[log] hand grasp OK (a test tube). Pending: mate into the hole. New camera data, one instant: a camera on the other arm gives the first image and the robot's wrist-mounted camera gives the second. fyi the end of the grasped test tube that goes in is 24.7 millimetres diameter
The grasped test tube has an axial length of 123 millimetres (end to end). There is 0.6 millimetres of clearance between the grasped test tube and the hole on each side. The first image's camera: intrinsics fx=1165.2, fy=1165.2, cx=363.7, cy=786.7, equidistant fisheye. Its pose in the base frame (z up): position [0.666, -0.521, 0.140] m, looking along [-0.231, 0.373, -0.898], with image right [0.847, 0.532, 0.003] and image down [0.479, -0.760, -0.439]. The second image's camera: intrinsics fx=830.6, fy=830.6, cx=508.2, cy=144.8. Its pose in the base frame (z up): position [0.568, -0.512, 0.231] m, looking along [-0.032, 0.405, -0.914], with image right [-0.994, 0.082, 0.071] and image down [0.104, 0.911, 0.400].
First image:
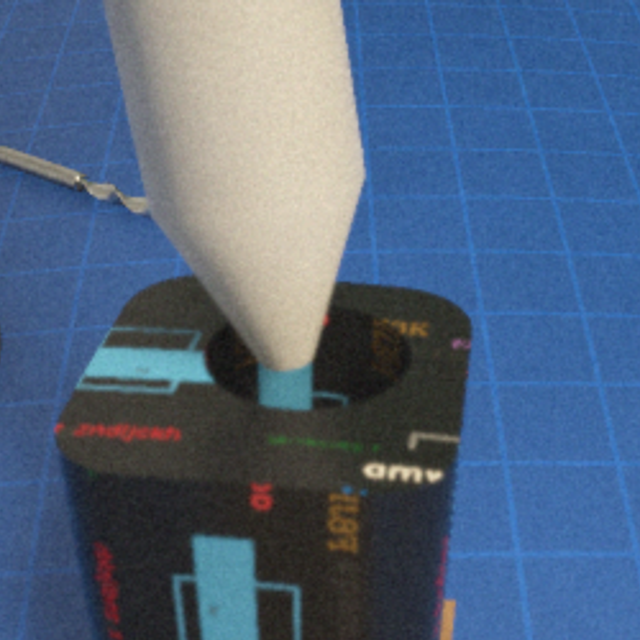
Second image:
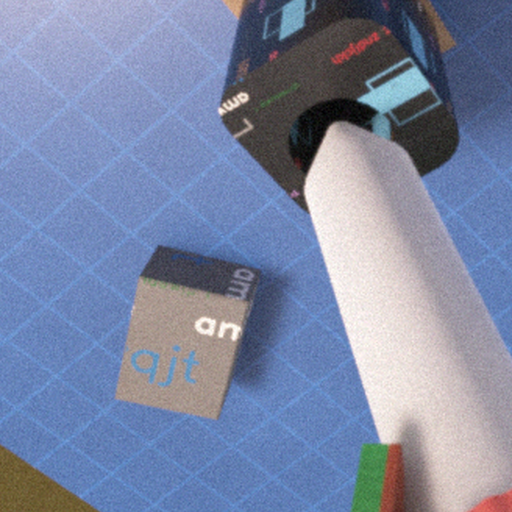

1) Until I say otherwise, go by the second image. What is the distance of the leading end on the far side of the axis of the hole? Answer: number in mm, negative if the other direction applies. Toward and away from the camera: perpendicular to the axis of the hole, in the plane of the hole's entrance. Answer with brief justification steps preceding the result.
The second image: leading end at (340, 132), hole at (342, 143)
The first image: leading end at (288, 360), hole at (307, 352)
Let g be the gap along the axis, d the offset away from the second image's camera, and s the offset to the right in the second image
s ≈ -0.4 mm
In the second image it looks -2.8 mm out along the axis: 0.55 g + 0.83 d = -2.8
In the first image it looks -0.9 mm out along the axis: 0.86 g + 0.37 d + 0.35 s = -0.9
Solving: g = 0.8 mm, d = -3.9 mm
Final answer: -3.9
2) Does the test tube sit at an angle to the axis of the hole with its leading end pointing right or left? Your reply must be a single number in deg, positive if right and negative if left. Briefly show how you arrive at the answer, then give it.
Leading end at (340, 132)
50 mm back along its center line: (393, 262)
If it were straight, that would be at (341, 270)
The difference has a component of 51.7 px right
At about 5.15 px/mm, that's 51.7 / 5.15 = 10.0 mm
Its back end leans asin(10.0 / 50) = 12° that way, so its leading end points left
Final answer: -12
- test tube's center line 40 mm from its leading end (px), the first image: (229, 42)
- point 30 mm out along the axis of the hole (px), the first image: (307, 129)
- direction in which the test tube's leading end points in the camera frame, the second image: [-0.36, -0.53, 0.77]
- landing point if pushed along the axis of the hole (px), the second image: (340, 130)
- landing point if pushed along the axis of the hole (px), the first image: (288, 365)
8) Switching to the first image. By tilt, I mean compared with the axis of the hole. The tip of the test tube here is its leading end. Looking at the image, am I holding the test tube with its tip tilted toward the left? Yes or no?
No
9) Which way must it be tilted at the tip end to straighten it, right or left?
left
